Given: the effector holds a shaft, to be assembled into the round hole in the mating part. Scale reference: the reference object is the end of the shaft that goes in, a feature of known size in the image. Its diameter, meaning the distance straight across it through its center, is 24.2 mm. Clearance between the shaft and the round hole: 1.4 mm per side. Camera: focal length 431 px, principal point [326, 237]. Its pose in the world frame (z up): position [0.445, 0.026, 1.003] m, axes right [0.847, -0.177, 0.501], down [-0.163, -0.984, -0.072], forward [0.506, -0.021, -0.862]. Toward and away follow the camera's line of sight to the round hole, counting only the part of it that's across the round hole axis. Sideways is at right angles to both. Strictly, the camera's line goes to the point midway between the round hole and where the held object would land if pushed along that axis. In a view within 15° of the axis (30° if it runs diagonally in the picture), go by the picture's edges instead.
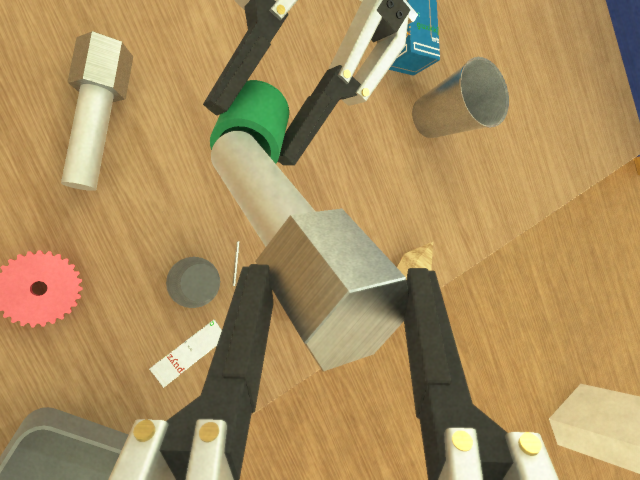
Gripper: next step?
Swing the shaft's rear end 28° left and 20° to the far side, pivoting on its leading end. Shift the shaft 3.7 mm right. Then slide it straight in.
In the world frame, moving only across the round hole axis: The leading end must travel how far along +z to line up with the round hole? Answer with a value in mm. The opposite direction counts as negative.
0.0
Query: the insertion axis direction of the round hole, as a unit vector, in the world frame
[0.53, 0.70, -0.49]
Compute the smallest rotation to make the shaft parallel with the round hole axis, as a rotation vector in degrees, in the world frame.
[13, -24, -20]
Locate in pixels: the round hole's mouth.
[244, 149]
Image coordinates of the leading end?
[234, 153]
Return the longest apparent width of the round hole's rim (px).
54 px
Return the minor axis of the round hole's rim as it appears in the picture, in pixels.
41 px
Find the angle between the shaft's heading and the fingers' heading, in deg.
31°
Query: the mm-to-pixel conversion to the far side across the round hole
1.5
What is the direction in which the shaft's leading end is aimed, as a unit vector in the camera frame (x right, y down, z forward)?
[-0.48, -0.59, 0.65]
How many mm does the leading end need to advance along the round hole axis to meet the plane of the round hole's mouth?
7.3 mm
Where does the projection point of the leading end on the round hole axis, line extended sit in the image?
[241, 157]
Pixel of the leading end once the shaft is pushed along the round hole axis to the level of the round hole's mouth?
[238, 145]
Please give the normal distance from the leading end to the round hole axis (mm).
3.8 mm
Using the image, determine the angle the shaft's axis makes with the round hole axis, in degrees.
34°
